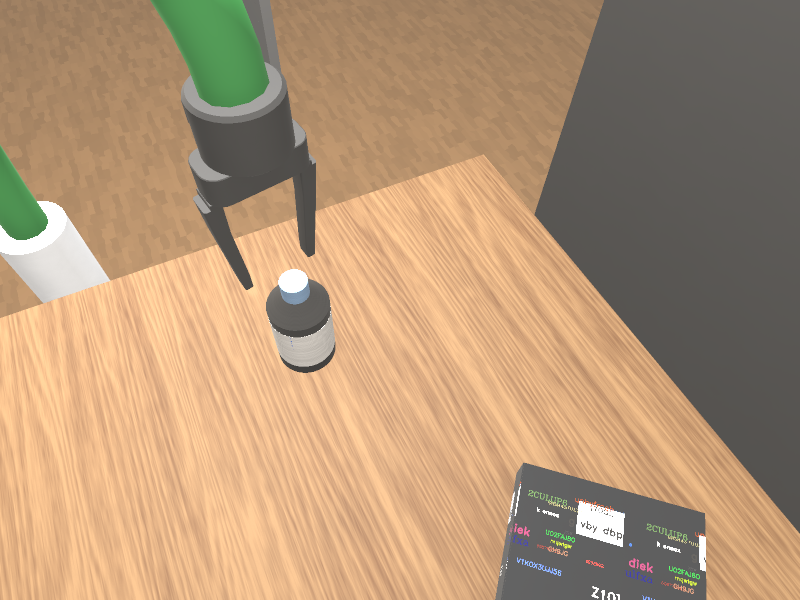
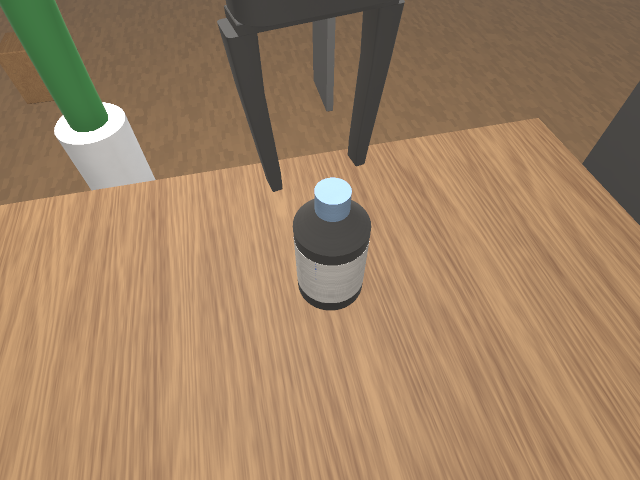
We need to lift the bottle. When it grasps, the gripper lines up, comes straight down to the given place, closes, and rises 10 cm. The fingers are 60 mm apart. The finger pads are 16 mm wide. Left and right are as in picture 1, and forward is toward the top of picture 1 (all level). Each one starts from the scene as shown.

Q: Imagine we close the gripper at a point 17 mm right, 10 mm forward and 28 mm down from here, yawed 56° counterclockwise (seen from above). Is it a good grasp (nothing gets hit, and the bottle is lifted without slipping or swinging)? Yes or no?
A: No

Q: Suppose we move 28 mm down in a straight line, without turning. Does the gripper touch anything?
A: No.

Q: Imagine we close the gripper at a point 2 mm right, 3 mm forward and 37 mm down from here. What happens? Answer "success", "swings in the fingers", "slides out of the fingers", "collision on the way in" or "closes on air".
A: slides out of the fingers
